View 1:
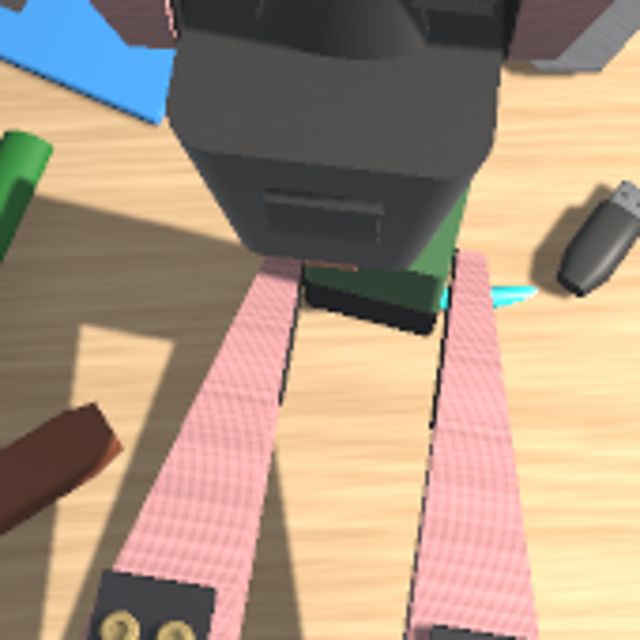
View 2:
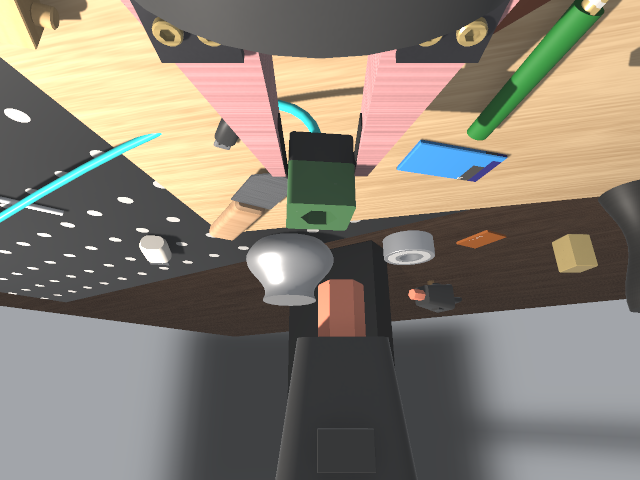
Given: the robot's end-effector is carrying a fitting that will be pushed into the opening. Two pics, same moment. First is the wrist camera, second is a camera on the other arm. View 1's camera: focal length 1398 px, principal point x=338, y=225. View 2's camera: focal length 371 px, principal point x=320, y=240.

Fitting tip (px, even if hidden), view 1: x=335, y=231
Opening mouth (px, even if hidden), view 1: x=390, y=199
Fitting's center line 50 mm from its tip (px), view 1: x=342, y=37
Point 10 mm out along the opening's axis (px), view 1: x=393, y=172
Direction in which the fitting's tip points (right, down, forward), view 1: [-0.02, 0.40, 0.92]
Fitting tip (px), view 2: x=340, y=284
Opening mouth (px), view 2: x=319, y=218
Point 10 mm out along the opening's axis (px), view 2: x=319, y=244
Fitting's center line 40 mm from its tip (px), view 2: x=344, y=444
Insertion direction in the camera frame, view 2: [0.00, -0.93, 0.36]
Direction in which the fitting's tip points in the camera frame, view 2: [0.00, -0.93, 0.36]
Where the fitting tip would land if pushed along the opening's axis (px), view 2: x=338, y=192
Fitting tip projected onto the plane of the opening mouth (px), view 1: x=333, y=305

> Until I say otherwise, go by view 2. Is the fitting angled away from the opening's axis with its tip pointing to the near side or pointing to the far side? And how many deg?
0°

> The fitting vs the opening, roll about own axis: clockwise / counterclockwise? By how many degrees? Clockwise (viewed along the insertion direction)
Counterclockwise, 8°

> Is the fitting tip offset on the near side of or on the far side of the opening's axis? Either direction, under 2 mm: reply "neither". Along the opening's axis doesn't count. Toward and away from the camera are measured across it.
Near side

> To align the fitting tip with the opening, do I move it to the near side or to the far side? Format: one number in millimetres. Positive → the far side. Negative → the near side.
18.9

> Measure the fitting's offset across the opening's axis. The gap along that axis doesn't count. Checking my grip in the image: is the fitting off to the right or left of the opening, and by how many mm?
Right, 6.6 mm

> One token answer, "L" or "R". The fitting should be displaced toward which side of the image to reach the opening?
L

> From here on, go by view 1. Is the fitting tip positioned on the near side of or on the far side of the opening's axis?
Near side

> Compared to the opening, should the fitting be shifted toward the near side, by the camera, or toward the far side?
Toward the far side, 18.6 mm.
